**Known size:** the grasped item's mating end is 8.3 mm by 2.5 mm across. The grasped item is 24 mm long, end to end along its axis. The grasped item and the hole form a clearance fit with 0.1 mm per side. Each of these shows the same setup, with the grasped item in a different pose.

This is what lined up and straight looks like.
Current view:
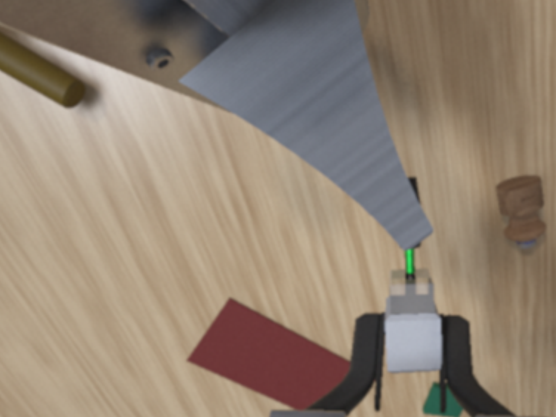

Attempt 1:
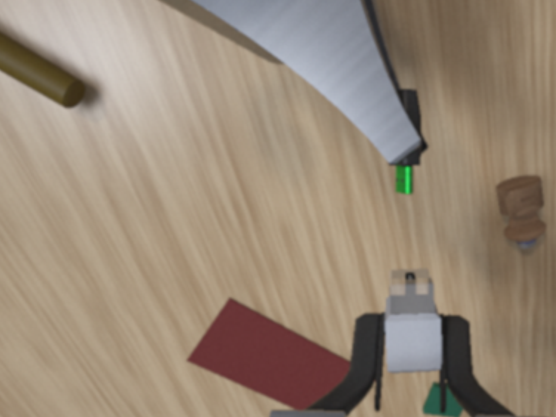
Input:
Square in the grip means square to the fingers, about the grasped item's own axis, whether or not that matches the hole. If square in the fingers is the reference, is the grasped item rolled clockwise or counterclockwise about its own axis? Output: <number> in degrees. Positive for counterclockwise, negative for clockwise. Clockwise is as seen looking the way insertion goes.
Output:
32
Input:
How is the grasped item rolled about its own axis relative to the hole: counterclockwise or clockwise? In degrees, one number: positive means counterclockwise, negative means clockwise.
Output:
21
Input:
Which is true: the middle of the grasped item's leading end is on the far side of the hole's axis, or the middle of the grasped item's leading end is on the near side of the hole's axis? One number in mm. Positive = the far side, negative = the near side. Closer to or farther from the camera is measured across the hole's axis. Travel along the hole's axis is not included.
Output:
2.9
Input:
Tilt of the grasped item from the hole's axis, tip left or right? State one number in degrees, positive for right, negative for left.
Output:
-2
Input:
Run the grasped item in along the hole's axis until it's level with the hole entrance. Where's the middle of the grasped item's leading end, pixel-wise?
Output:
(406, 273)

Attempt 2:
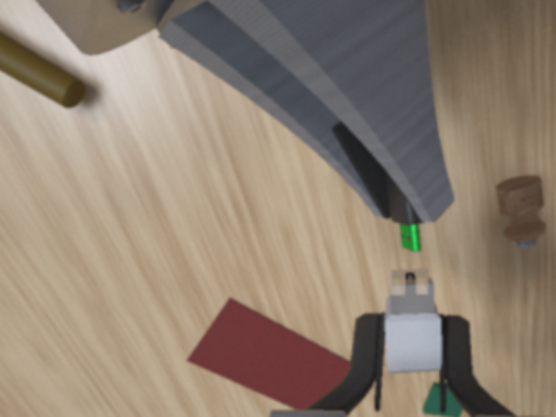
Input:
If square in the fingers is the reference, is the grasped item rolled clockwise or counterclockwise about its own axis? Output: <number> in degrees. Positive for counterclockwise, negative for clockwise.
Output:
-14
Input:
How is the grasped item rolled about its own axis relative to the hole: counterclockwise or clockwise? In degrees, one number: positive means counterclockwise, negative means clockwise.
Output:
23
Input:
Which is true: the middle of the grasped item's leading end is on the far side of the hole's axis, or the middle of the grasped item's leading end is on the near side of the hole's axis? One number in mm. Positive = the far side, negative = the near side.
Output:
-5.7
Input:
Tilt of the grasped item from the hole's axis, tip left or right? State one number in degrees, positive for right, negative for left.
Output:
5
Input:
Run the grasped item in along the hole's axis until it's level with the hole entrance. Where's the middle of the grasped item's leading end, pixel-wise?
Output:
(412, 281)

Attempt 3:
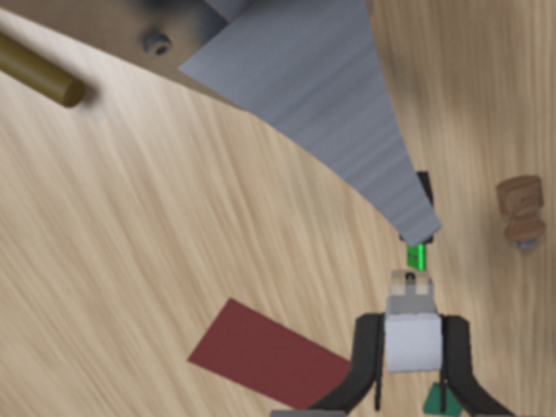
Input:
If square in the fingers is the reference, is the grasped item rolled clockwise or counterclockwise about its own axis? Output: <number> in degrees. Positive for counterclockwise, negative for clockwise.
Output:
25
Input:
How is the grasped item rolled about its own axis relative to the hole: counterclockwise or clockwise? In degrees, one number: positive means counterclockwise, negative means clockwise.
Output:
25
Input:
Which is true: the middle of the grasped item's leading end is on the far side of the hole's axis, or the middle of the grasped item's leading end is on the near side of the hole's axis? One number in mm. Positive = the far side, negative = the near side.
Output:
-3.2
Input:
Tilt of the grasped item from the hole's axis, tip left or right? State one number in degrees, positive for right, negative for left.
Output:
0
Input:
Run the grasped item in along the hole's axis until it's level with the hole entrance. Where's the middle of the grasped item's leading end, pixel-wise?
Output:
(416, 278)

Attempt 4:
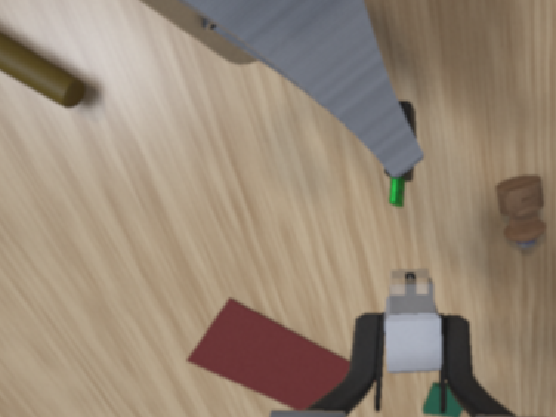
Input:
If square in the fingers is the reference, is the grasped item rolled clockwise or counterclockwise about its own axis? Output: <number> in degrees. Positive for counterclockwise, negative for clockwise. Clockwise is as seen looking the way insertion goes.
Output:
-15
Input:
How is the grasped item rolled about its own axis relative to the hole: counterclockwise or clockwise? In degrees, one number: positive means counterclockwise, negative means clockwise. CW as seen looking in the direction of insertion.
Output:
-14
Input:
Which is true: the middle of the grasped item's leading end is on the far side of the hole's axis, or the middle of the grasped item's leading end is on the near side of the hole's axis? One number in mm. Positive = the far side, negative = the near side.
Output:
-1.8
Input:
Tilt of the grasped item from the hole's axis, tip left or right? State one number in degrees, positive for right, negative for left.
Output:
-7
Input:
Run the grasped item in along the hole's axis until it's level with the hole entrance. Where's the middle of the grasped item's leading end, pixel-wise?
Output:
(398, 277)

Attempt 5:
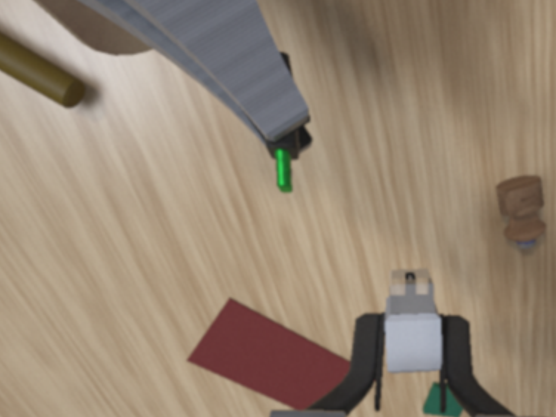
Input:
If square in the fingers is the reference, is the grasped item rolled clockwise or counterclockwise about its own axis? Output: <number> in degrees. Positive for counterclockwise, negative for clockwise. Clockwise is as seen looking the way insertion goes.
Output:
0
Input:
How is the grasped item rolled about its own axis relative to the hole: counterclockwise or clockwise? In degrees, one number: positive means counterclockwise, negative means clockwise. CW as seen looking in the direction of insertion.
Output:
9
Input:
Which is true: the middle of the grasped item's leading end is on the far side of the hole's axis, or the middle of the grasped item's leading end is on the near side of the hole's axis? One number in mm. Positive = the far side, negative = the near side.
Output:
-20.8
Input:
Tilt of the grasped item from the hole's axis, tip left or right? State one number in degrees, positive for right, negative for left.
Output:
-2
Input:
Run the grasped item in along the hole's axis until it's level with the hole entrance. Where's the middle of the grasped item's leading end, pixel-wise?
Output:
(297, 306)

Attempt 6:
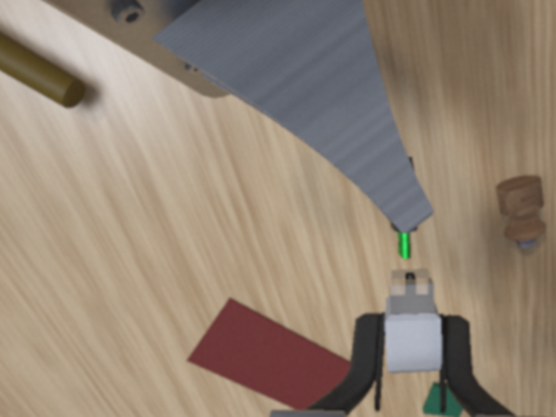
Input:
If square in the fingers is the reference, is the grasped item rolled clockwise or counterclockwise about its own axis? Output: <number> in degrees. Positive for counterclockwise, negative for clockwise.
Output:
0
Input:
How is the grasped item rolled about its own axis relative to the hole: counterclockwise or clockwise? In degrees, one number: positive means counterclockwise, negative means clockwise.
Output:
7
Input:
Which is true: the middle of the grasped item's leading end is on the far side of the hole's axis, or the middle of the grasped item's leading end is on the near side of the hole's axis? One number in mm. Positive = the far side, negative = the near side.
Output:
-4.0
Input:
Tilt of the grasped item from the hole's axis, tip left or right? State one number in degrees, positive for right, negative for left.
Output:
0
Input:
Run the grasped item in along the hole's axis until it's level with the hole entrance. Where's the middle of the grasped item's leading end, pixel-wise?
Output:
(405, 279)

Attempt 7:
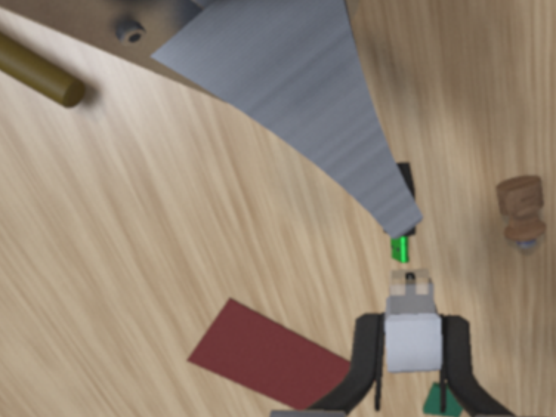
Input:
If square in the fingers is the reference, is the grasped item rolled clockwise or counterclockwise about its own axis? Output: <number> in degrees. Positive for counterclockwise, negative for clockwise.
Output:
22
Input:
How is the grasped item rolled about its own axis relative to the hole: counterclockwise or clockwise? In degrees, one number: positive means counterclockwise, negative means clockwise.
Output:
22
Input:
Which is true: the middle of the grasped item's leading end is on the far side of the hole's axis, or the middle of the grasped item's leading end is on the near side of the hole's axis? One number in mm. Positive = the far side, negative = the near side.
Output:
-3.3
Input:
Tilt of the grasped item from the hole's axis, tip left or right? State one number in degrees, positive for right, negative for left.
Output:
0
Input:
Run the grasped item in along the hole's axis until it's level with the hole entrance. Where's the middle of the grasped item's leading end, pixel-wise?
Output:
(400, 279)
